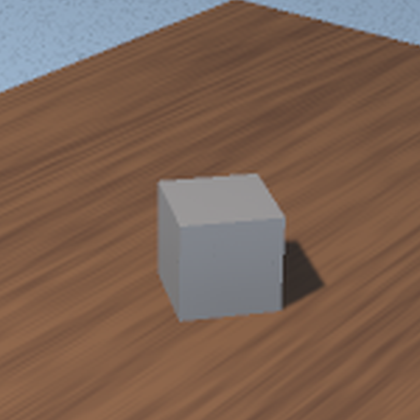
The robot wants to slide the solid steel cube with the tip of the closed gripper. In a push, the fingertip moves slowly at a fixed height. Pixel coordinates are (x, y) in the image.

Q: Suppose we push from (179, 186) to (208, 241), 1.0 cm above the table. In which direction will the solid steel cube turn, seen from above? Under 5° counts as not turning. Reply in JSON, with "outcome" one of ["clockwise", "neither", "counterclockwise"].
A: {"outcome": "neither"}
